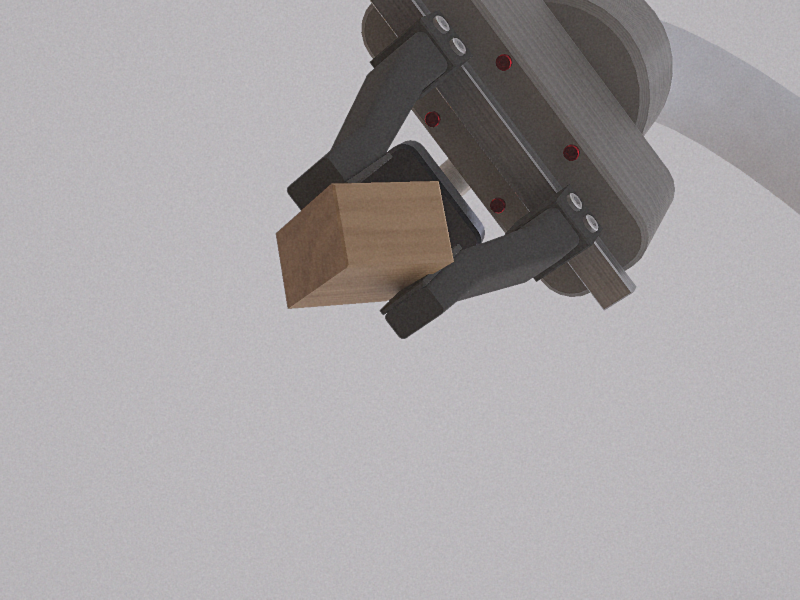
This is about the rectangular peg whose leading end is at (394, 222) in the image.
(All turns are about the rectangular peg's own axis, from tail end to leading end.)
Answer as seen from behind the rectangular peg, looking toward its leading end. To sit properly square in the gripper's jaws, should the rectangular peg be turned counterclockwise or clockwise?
clockwise
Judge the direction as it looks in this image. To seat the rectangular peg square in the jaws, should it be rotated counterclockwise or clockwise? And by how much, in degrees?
counterclockwise, 31.4°
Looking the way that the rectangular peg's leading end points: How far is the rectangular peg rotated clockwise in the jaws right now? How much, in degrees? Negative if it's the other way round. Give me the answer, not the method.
-31.4
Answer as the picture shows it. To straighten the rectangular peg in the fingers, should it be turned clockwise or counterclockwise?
counterclockwise
